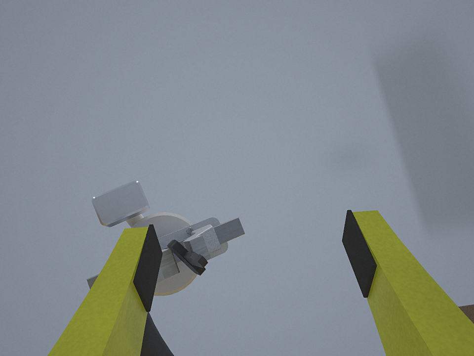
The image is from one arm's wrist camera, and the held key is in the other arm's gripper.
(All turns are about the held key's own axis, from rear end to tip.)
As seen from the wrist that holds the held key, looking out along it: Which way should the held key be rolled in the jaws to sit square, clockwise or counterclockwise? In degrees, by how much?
25° counterclockwise

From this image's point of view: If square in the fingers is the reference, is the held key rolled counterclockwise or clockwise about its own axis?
Counterclockwise

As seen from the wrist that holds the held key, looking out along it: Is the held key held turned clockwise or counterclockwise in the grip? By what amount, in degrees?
25° clockwise

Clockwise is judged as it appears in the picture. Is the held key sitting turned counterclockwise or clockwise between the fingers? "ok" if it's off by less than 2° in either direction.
Counterclockwise
